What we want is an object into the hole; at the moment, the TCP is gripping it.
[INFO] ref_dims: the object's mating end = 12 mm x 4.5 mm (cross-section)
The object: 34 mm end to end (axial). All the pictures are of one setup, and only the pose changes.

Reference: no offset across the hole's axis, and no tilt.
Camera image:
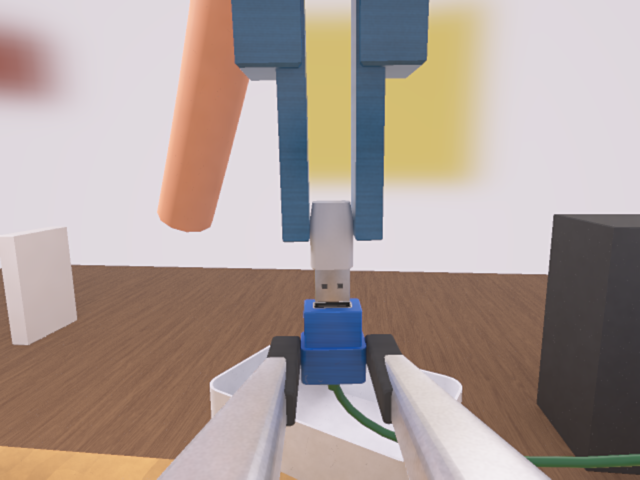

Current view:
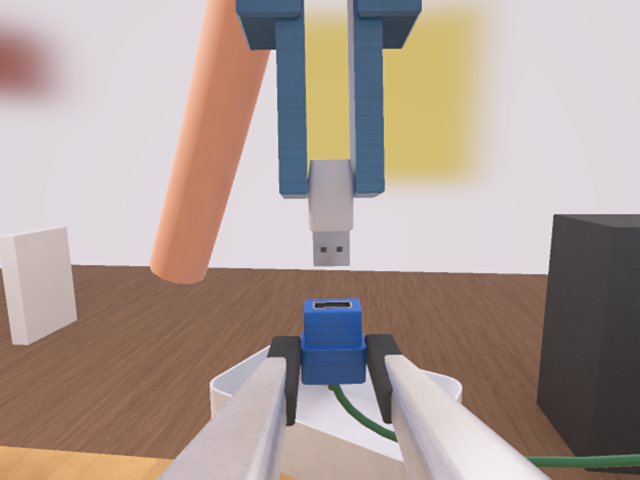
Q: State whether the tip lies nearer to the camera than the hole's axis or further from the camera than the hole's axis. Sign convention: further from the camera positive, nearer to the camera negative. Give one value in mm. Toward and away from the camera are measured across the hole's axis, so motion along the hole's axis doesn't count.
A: -3.5
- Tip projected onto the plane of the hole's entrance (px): [331, 308]

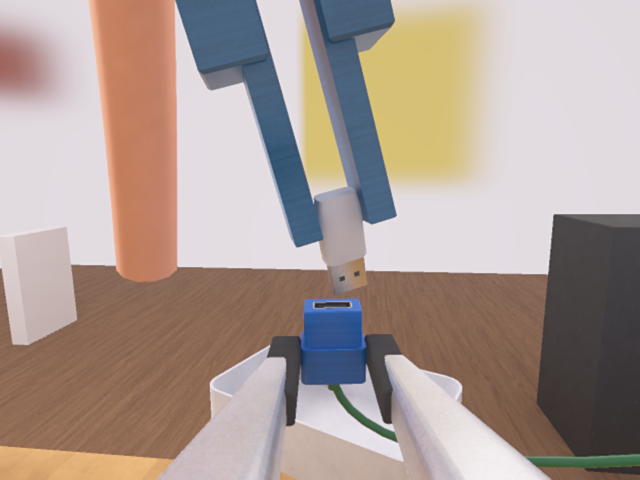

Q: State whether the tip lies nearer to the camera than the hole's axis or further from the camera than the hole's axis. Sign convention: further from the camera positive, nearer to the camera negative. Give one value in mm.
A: -1.2
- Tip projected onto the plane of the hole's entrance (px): [349, 306]

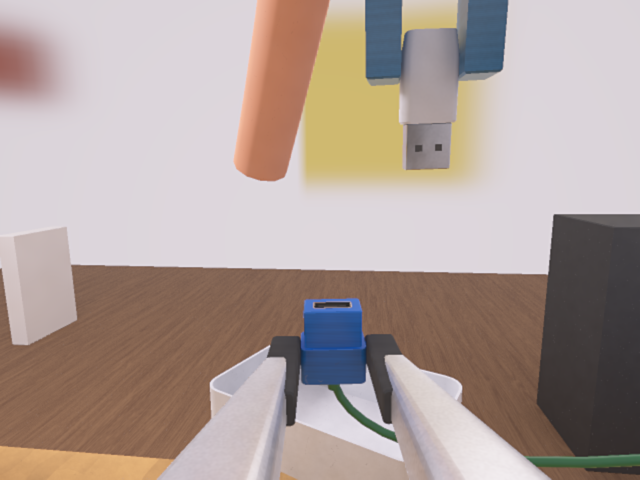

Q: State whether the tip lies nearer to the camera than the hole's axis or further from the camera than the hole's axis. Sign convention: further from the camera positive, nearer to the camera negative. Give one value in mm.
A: -16.1
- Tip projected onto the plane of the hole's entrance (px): [419, 327]

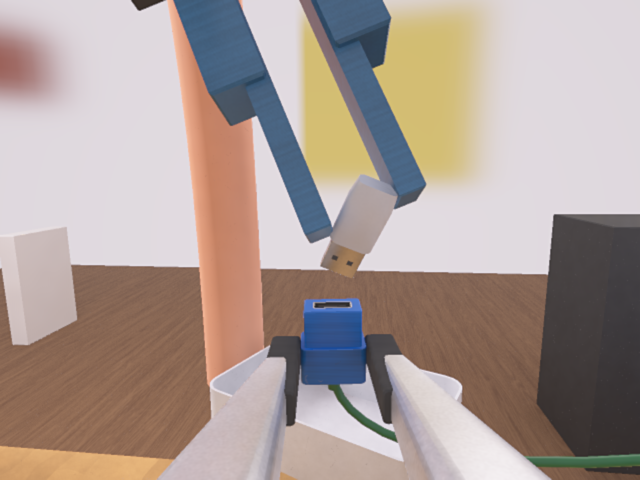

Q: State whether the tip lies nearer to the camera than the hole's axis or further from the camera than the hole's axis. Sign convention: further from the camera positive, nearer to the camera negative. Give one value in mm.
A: 0.3
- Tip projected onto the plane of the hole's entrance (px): [336, 304]

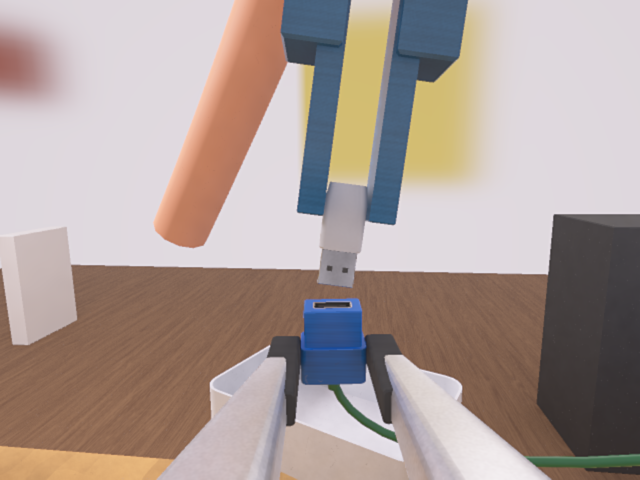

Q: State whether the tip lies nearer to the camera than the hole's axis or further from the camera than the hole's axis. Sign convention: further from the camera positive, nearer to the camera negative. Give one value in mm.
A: -1.3
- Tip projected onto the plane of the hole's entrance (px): [335, 306]

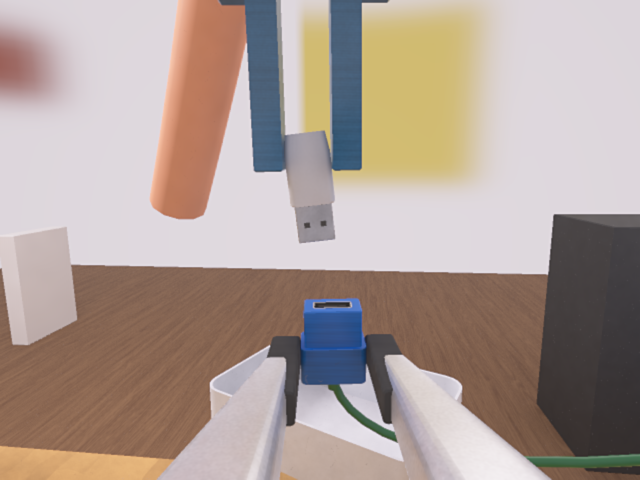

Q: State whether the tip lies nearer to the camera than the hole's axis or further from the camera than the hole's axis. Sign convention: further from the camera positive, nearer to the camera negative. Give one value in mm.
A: -3.1
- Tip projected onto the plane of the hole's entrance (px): [318, 308]

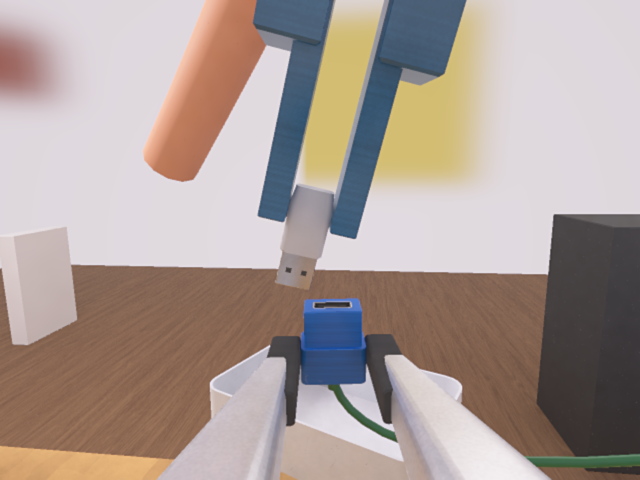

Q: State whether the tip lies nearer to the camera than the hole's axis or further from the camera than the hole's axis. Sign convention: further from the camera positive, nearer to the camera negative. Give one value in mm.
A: 0.8
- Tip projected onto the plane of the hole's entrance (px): [293, 305]
